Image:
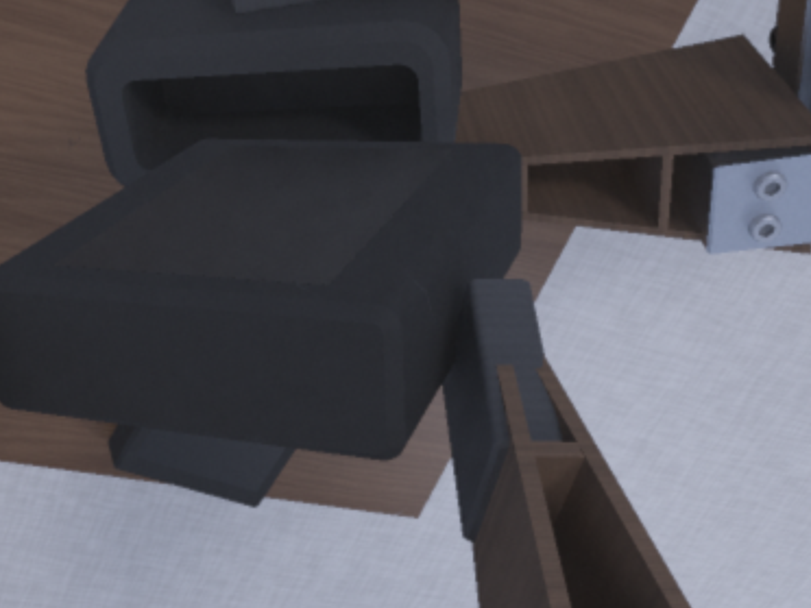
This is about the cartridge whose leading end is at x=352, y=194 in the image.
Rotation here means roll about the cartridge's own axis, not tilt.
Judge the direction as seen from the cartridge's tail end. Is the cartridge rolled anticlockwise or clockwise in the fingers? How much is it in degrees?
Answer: Anticlockwise, 6°

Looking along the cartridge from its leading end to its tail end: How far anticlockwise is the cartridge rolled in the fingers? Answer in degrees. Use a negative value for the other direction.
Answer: -6

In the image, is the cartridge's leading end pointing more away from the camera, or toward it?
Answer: Away
